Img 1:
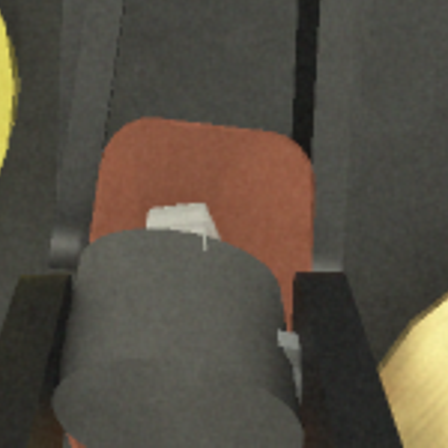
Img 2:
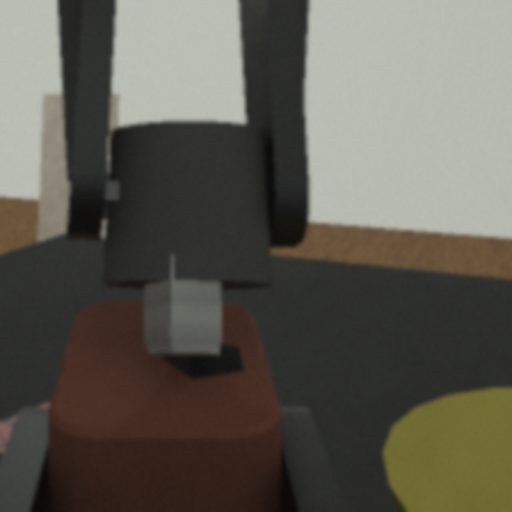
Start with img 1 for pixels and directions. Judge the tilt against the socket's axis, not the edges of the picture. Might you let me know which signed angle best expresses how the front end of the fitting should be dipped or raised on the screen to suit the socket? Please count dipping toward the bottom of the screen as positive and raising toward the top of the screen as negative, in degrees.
+26.6°

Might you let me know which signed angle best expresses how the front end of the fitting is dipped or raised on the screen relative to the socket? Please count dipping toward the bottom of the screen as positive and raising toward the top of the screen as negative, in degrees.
-26.6°

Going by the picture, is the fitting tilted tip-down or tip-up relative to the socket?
tip-up

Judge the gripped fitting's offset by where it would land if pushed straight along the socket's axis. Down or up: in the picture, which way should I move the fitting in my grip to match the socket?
down

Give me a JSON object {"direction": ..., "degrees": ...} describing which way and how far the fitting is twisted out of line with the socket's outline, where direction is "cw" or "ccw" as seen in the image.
{"direction": "cw", "degrees": 4.3}

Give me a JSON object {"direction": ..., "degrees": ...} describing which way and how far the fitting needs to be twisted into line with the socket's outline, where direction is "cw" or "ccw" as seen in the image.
{"direction": "ccw", "degrees": 4.3}

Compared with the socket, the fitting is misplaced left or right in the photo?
Right

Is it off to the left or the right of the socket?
right

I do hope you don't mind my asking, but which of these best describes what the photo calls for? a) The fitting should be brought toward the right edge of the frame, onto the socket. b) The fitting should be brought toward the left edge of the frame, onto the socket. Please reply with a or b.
b

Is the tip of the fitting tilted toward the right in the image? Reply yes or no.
yes

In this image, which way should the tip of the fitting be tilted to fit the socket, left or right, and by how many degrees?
Left, 3.5 degrees

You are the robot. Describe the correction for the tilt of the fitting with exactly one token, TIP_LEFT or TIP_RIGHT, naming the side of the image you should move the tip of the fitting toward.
TIP_LEFT
